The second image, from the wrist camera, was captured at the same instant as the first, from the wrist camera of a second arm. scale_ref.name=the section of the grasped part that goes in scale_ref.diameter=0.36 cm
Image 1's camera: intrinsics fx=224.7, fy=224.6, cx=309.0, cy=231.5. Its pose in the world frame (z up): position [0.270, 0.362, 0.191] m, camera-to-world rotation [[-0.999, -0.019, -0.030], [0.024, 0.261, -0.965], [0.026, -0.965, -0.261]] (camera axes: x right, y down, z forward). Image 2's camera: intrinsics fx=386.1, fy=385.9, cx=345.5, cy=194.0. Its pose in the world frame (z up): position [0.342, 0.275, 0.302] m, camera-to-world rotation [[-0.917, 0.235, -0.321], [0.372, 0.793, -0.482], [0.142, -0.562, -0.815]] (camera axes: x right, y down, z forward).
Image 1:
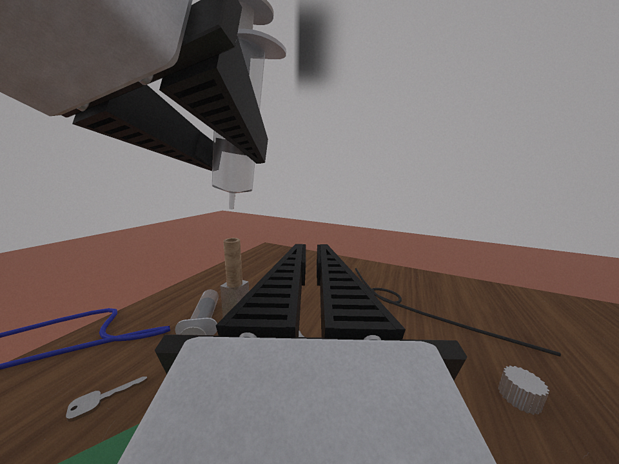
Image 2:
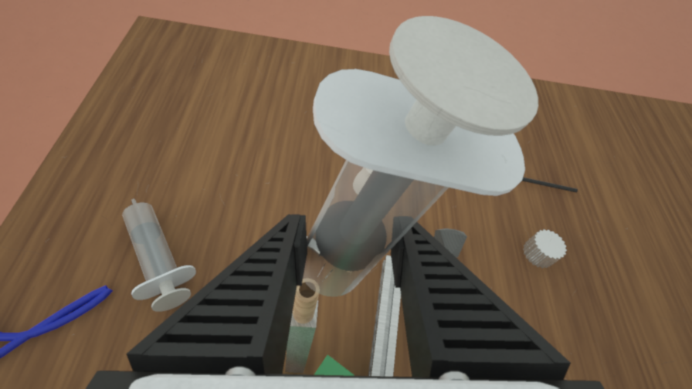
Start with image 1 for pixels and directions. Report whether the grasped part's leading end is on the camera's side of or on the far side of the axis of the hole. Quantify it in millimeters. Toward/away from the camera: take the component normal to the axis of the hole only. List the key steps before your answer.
Image 1: lower end at [231, 208], hole at [231, 240]
Image 2: lower end at [321, 277], hole at [307, 289]
Let g be the gap along the axis, d the offset away from image 1's camera, and s the offset to the right in image 1
s ≈ 1.0 mm
In image 1 it looks 18.8 mm out along the axis: 0.96 g + 0.29 d = 18.8
In image 2 it looks 4.2 mm across the axis (right is positive): -0.72 d + 0.7 s = 4.2
Solving: g = 21.1 mm, d = -4.9 mm
=> 4.9 mm to the camera's side
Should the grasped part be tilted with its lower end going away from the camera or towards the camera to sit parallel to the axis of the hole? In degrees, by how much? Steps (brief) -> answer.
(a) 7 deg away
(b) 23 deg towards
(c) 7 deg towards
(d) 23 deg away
If it were straight, the grasped part would be seen about 81° from end-on
It's seen about 74° from end-on
Its top leans 81 - 74 = 7° towards the camera, so its lower end points away from the camera
=> c
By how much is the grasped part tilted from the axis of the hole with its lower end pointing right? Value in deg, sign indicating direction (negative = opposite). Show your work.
Lower end at [231, 208]
50 mm back along its center line: [237, 117]
If it were straight, that would be at [225, 117]
The difference has a component of 11.6 px right
At about 1.99 px/mm, that's 11.6 / 1.99 = 5.8 mm
Its top leans asin(5.8 / 50) = 7° that way, so its lower end points left
=> -7
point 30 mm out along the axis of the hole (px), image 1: [228, 192]
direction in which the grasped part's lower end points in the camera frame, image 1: [-0.17, 0.93, 0.32]
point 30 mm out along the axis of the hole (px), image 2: [312, 258]
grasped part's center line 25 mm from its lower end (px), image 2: [341, 249]
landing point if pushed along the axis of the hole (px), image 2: [316, 297]
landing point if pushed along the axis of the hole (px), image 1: [233, 242]
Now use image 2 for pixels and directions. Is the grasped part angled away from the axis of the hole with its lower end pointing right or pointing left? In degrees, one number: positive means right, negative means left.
-9
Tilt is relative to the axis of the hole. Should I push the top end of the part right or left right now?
Left
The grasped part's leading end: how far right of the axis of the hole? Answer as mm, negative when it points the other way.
4.3
